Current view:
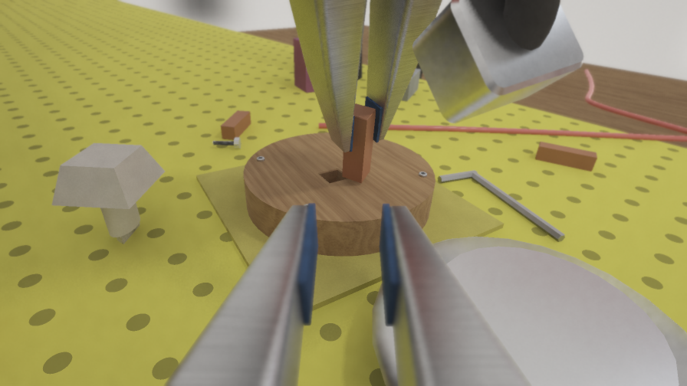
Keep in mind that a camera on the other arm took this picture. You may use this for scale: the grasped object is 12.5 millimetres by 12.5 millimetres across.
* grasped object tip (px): (356, 174)
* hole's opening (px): (333, 175)
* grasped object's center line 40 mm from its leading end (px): (360, 116)
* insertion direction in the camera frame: [-0.04, 0.86, 0.51]
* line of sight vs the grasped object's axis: 50°
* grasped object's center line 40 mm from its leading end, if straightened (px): (360, 109)
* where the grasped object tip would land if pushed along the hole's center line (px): (355, 178)

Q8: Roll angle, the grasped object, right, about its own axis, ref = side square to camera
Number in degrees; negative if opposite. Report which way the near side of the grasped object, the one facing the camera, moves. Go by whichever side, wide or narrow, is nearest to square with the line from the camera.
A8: -22

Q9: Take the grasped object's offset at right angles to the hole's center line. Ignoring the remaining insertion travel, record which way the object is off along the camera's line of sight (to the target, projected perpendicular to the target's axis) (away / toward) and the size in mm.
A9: Toward, 3 mm

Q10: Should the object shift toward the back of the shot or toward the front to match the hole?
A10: Toward the back

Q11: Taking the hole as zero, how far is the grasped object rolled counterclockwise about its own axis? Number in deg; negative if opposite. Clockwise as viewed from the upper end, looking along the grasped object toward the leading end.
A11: +32

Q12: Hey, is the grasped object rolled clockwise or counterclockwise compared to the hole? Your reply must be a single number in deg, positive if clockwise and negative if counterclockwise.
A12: -32

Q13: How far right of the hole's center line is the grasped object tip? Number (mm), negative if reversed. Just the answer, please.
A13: +13

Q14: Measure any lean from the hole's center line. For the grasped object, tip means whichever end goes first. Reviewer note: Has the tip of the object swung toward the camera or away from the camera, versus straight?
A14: The tip has swung 12° away from the camera.

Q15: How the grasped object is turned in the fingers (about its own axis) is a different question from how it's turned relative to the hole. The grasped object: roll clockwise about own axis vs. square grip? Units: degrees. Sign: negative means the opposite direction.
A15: -32
